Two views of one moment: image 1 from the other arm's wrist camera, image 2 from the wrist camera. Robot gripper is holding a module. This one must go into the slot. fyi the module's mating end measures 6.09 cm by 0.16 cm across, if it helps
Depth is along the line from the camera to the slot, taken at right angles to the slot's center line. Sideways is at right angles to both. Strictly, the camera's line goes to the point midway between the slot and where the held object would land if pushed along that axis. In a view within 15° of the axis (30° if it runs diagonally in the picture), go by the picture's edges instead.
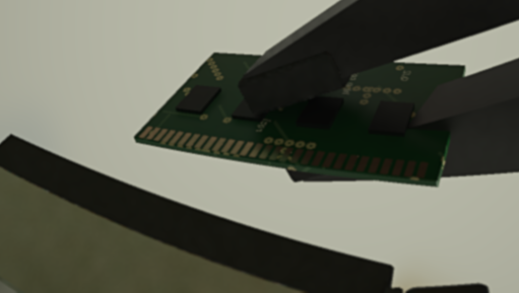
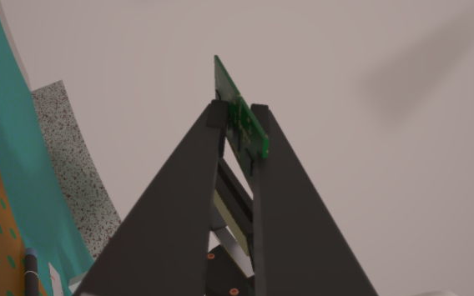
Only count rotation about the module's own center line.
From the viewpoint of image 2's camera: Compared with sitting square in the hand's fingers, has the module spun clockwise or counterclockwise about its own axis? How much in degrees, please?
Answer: Counterclockwise, 20°
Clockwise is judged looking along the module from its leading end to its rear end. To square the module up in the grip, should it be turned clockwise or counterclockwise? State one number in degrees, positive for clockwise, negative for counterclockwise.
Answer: -20
